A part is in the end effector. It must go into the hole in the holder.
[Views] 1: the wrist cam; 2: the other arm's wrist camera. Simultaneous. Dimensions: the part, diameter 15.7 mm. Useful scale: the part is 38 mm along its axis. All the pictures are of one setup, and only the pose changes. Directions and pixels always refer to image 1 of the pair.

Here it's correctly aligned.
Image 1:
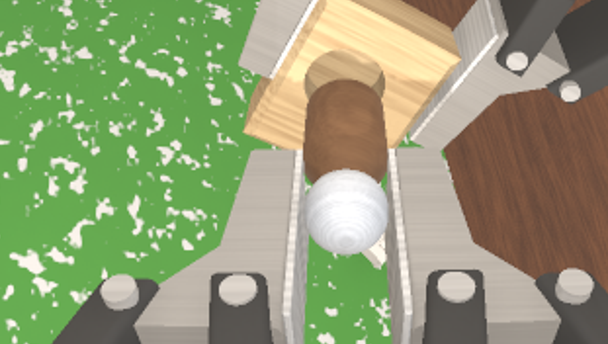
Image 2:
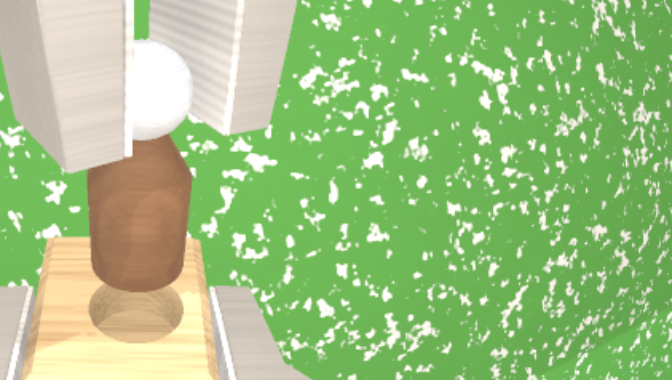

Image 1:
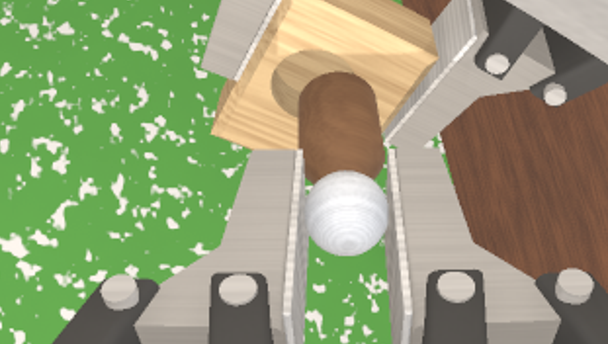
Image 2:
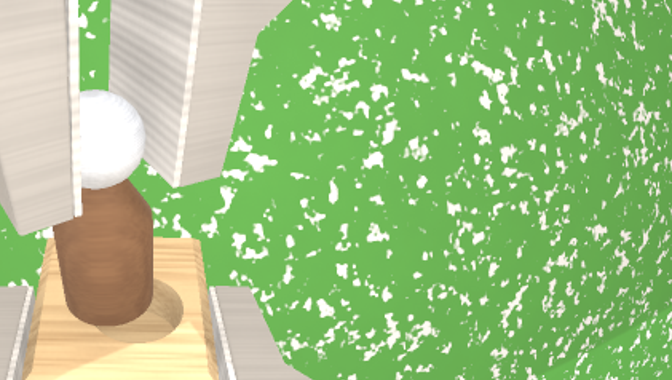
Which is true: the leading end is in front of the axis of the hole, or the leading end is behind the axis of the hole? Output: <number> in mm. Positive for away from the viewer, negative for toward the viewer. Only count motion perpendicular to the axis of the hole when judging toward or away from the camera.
1.2

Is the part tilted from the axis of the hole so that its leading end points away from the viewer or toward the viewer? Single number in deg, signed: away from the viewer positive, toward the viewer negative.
0

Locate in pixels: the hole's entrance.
[313, 86]

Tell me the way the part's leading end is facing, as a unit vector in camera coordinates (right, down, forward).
[-0.06, -0.74, 0.67]

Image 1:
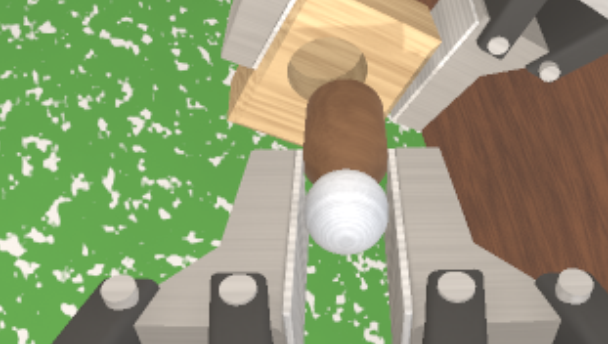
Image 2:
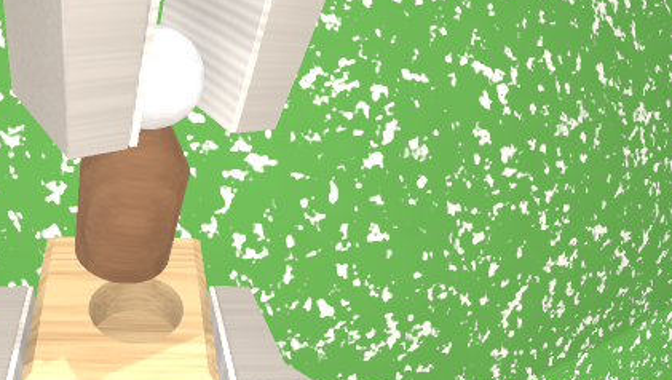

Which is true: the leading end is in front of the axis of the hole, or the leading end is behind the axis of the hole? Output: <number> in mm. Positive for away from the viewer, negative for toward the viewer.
0.8

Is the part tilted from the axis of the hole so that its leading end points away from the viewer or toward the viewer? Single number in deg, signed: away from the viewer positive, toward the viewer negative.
6

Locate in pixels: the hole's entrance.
[327, 71]

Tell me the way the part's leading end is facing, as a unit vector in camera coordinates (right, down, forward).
[-0.01, -0.68, 0.73]

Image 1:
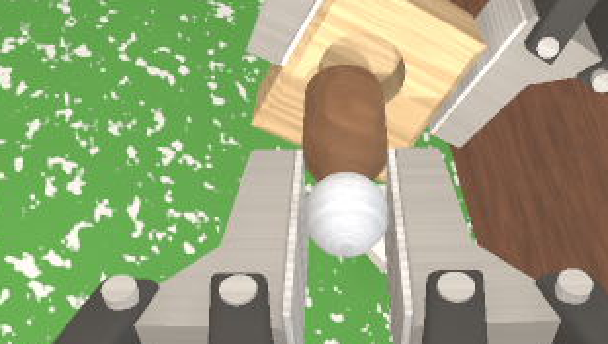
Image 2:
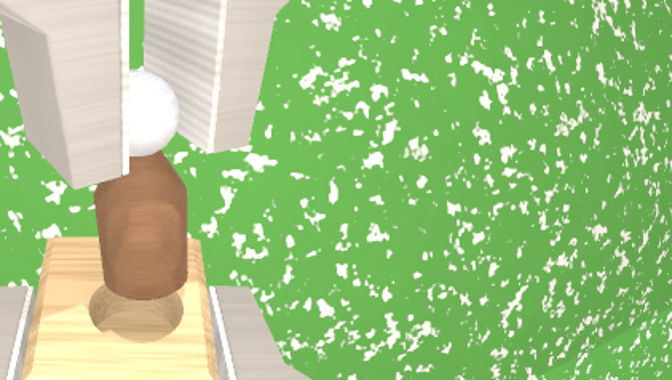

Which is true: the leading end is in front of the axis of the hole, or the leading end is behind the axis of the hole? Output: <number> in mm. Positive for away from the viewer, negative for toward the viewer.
2.6

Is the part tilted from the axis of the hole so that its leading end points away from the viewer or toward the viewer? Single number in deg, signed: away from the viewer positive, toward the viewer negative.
-9

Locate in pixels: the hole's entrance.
[361, 73]

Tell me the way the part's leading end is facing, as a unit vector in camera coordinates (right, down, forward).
[-0.01, -0.79, 0.62]
